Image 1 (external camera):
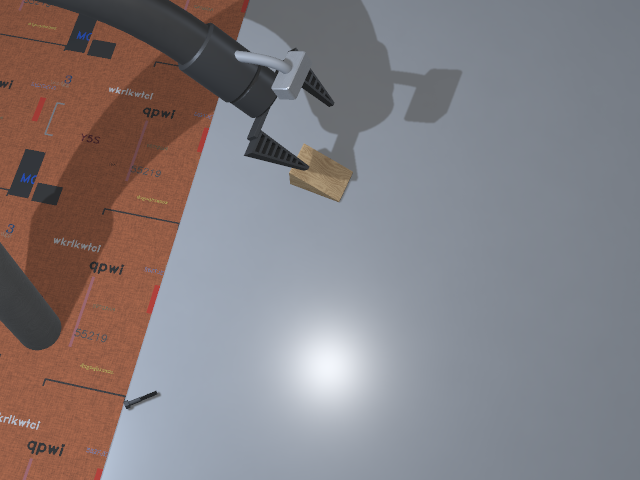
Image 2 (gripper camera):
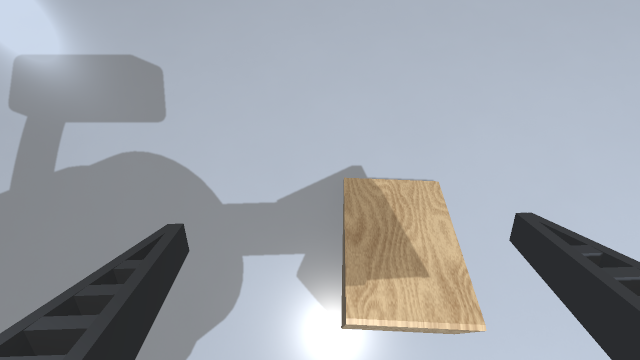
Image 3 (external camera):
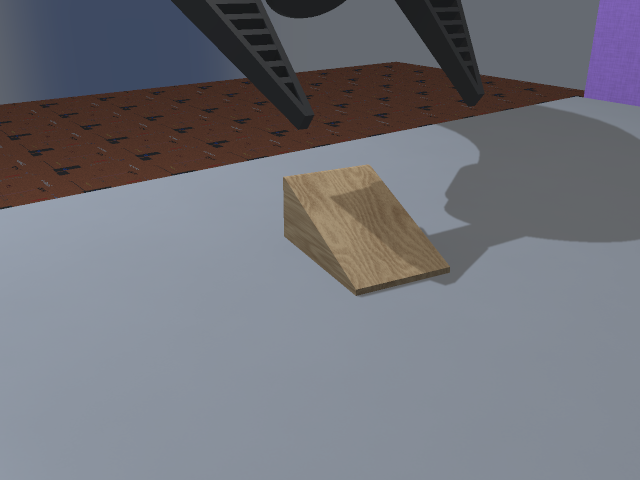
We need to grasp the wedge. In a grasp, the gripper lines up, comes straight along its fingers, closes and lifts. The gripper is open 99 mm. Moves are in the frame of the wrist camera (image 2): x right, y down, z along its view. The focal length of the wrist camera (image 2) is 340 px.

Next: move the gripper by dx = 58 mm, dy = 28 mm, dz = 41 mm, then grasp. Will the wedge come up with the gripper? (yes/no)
no
